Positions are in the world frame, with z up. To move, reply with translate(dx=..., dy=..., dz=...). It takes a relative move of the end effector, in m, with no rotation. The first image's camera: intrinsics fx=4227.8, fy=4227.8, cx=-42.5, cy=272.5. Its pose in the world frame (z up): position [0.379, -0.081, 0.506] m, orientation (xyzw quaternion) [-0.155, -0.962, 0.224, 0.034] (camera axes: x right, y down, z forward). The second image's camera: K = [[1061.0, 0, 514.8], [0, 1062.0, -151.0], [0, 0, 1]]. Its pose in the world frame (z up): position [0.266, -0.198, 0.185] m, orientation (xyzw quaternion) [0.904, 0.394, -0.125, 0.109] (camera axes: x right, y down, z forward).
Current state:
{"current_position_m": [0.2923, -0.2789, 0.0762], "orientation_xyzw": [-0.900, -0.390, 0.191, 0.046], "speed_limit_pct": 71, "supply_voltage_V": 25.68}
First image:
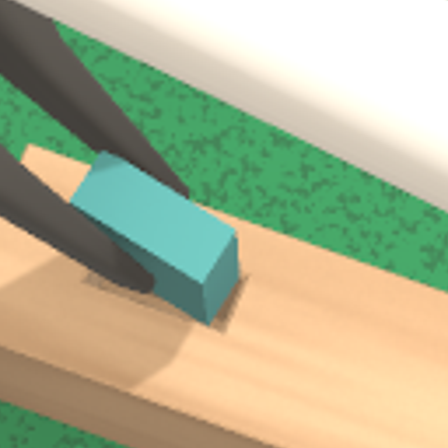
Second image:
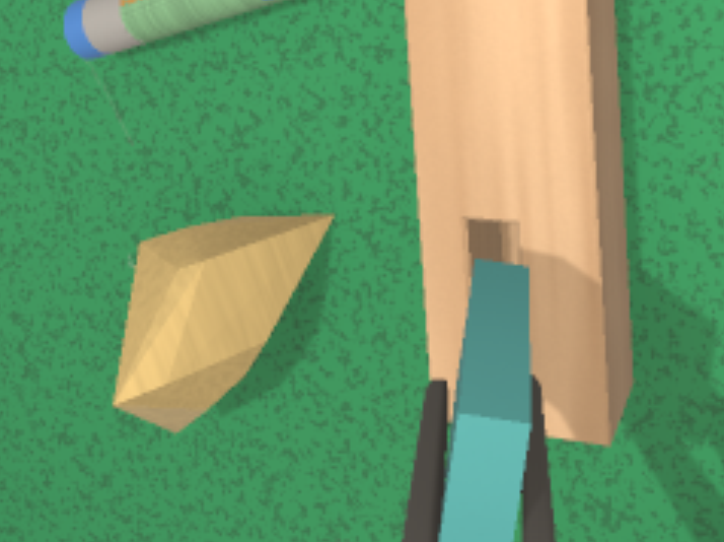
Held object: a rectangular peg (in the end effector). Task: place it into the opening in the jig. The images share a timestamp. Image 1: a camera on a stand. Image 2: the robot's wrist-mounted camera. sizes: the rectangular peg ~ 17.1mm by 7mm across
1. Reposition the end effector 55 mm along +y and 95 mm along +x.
translate(dx=0.0950, dy=0.0550, dz=0.0000)

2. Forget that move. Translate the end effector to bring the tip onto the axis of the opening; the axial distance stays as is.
translate(dx=-0.0021, dy=-0.0036, dz=0.0000)
